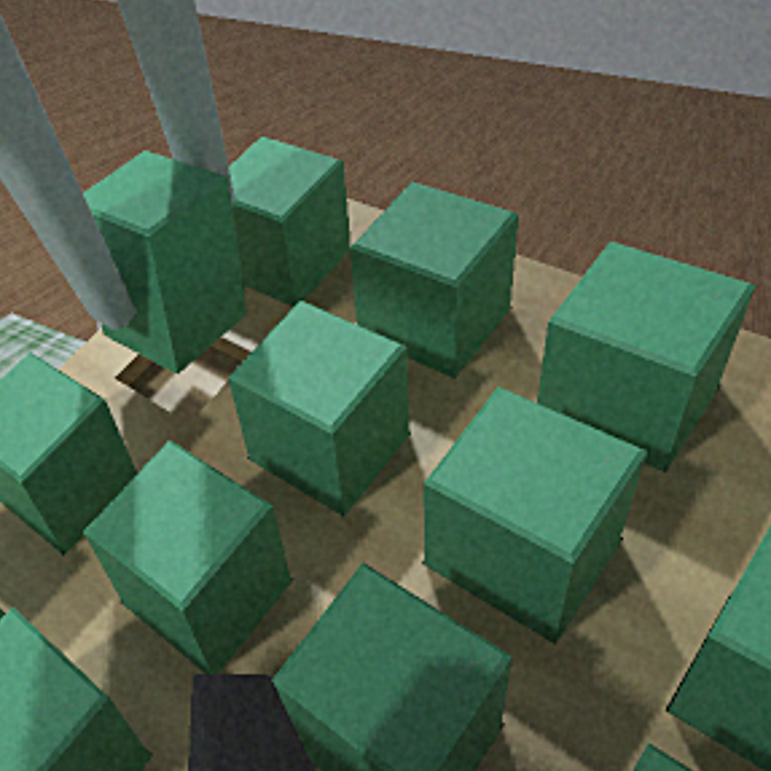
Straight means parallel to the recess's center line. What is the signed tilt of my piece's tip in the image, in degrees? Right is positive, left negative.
-4°
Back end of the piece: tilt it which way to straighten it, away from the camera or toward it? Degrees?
Toward the camera, 6°
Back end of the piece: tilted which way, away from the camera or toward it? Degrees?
Away from the camera, 6°
